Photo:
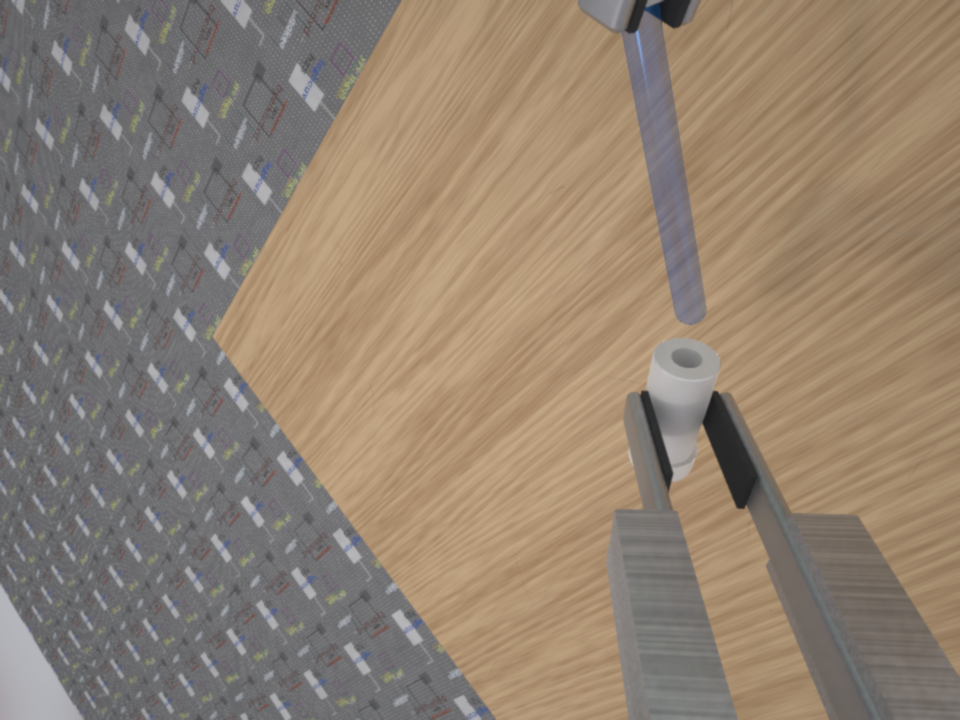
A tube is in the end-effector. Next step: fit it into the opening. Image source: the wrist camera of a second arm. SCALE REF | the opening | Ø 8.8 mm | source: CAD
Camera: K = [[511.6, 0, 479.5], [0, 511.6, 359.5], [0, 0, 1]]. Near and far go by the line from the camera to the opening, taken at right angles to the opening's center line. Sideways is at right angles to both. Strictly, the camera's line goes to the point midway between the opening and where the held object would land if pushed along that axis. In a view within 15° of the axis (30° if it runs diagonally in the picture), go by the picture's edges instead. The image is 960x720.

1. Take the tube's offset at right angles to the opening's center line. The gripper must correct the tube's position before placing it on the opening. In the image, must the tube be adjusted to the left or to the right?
To the right

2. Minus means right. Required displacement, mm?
-1 mm

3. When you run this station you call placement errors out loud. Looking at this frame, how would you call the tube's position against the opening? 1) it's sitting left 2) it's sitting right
1

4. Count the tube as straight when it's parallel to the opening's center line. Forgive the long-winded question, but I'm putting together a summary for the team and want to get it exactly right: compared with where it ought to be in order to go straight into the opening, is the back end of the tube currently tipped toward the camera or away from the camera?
Away

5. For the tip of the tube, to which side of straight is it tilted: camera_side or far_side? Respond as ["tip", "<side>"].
["tip", "camera_side"]

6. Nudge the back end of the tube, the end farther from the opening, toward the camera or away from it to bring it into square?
Toward the camera

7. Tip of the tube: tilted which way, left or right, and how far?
20° to the right

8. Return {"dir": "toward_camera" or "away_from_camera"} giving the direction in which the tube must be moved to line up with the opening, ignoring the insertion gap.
{"dir": "toward_camera"}

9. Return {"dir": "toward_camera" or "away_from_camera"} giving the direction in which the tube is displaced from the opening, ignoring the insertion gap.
{"dir": "away_from_camera"}

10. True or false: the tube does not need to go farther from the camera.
True
